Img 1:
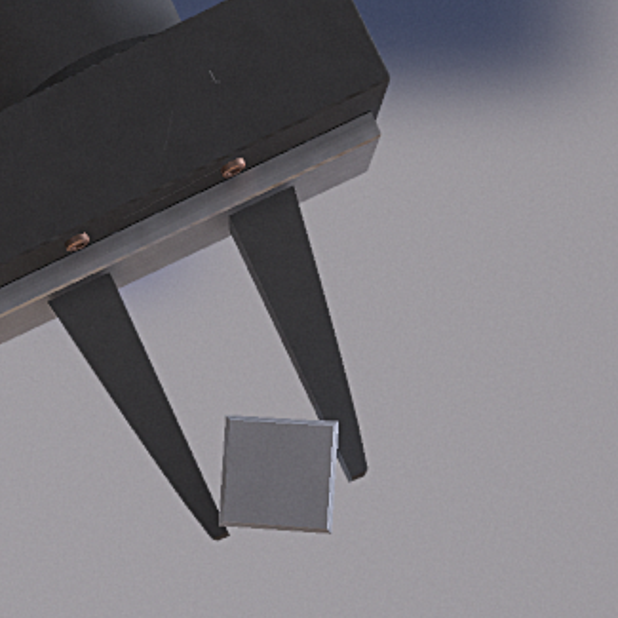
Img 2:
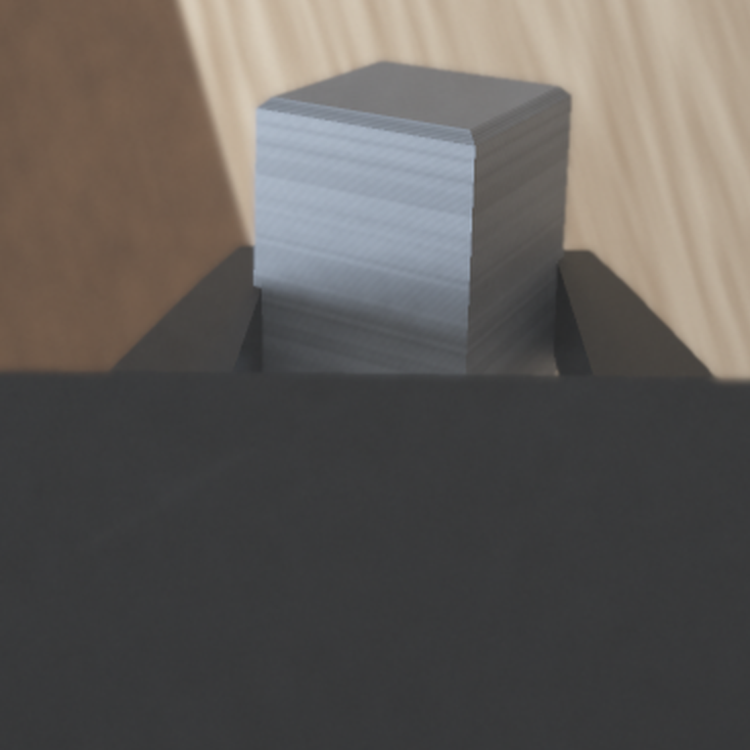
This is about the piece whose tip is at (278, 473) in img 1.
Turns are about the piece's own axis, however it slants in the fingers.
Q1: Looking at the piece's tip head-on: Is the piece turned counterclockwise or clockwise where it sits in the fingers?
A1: Clockwise
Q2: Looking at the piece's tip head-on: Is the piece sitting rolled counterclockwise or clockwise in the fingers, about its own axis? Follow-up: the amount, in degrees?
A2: 28° clockwise
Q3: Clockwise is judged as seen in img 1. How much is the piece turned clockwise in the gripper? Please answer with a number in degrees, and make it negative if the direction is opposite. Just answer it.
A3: 28
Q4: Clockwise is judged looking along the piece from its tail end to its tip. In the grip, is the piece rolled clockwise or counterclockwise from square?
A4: Counterclockwise
